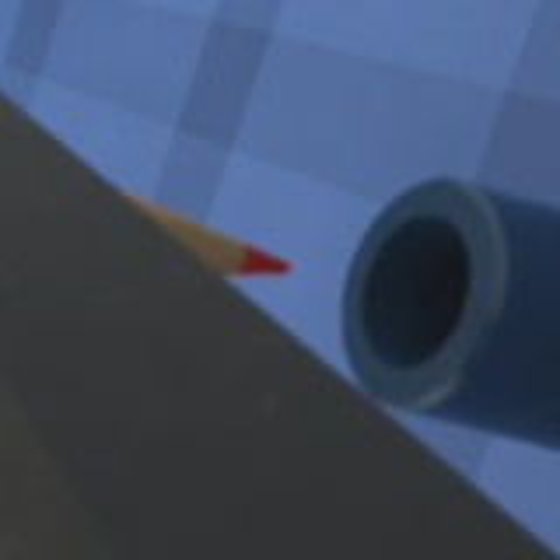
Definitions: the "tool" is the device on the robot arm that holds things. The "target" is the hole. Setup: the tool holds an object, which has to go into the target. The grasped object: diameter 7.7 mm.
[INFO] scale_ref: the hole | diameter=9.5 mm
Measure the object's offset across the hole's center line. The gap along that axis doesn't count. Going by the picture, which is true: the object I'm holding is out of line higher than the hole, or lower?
lower
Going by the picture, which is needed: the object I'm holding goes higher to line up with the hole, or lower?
higher
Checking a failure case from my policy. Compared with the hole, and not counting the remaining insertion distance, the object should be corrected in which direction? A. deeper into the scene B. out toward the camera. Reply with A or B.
B
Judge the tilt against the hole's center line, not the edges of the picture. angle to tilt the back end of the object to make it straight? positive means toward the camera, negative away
-3°
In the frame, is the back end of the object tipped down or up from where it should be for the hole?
down
